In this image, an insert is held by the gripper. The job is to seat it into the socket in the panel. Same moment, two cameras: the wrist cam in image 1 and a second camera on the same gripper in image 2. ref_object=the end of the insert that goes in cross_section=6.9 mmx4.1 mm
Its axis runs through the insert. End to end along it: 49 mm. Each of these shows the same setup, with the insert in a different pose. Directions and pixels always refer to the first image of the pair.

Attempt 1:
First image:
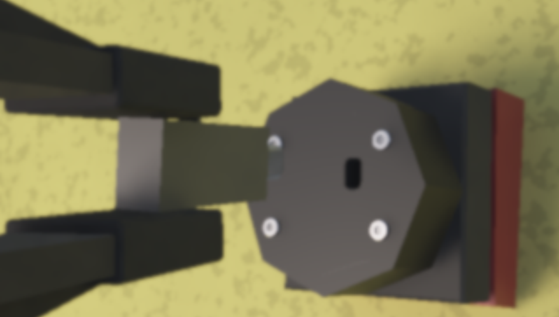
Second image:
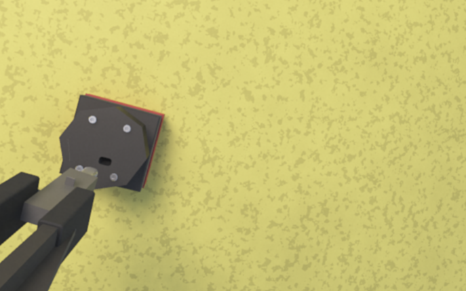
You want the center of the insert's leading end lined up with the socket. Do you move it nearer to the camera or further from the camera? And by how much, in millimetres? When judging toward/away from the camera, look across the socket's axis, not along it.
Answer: 0 mm
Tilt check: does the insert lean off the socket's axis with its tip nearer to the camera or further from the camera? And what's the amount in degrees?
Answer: Further, 13°

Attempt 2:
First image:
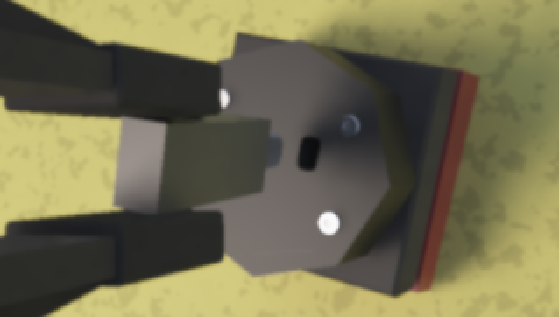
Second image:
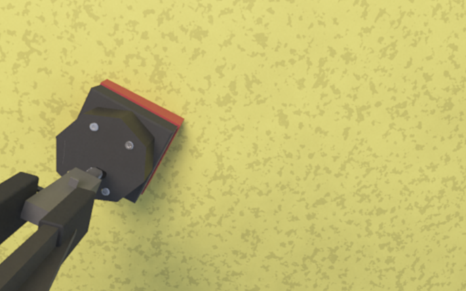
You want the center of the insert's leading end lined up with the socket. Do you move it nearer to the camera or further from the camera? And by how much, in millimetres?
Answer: Nearer, 4 mm
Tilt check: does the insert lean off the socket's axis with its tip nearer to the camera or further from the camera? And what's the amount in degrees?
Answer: Further, 1°

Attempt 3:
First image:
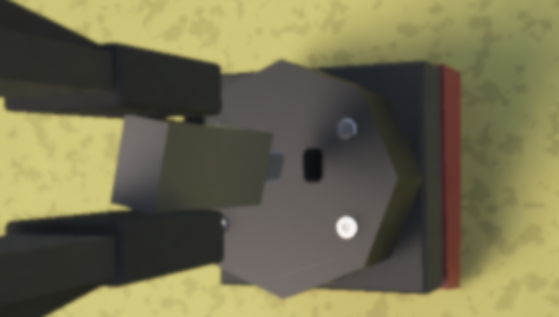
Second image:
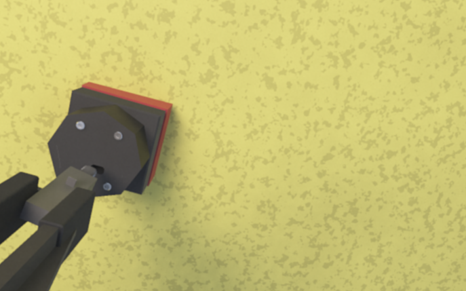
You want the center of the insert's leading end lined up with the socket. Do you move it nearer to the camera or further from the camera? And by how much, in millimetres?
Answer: Nearer, 4 mm
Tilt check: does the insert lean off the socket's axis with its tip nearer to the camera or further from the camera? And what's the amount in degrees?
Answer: 0°

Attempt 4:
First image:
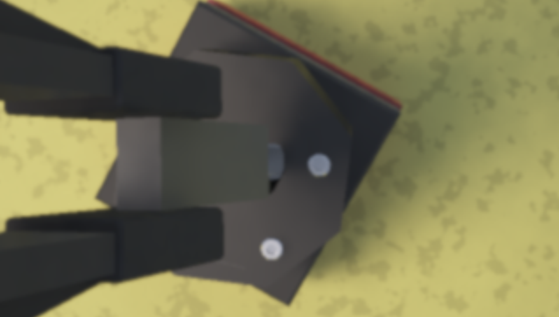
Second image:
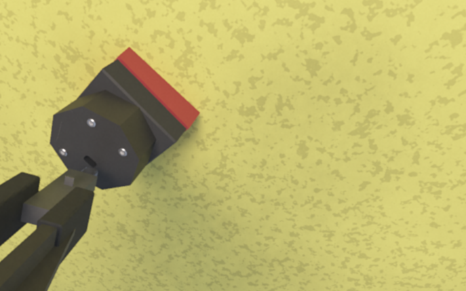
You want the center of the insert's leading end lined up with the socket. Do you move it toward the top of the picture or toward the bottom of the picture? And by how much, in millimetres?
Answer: Down, 4 mm
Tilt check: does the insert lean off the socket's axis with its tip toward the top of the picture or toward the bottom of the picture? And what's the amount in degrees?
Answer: Down, 8°

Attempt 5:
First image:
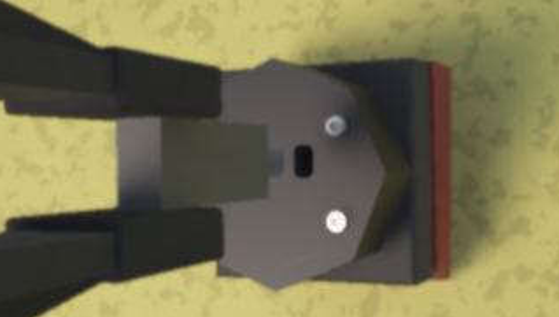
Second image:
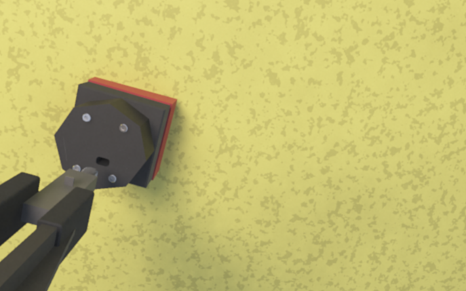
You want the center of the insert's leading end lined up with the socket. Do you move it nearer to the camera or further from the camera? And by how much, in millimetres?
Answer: 0 mm
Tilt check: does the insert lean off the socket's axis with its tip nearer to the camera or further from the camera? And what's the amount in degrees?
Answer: 0°

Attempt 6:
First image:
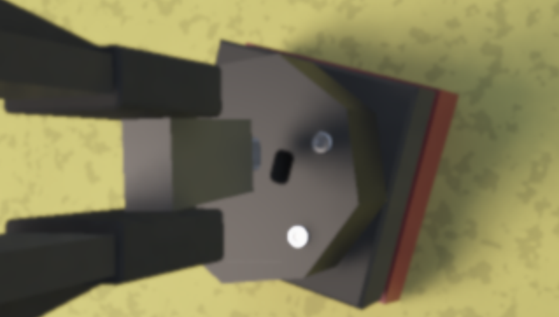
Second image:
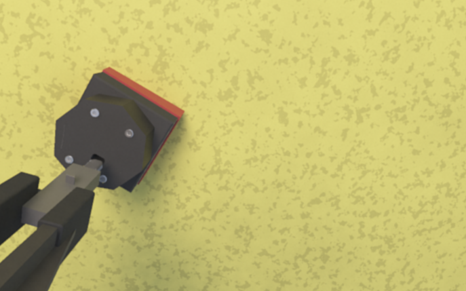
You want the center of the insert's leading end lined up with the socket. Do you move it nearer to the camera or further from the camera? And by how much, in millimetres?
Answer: Nearer, 2 mm
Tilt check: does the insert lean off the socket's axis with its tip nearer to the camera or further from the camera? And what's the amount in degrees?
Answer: Further, 8°
